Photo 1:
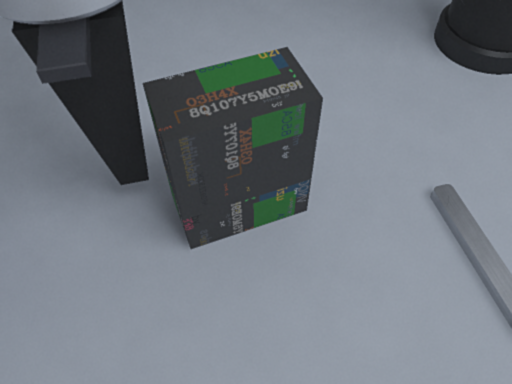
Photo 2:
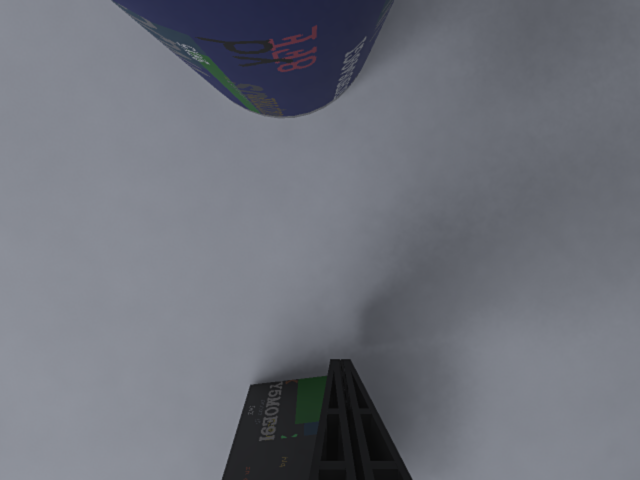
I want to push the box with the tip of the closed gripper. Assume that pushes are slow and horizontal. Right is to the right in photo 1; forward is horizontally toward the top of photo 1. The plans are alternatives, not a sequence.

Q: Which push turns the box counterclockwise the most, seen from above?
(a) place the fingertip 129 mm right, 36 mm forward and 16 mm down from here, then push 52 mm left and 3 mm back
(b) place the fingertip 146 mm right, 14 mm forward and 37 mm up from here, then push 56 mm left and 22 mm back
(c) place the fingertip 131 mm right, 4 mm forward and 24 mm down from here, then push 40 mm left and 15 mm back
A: (a)

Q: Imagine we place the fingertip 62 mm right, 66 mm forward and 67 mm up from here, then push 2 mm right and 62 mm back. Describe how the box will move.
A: It starts to tip over.

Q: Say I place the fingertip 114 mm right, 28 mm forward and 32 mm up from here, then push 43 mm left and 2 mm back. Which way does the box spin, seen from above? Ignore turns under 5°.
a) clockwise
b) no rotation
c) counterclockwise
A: c
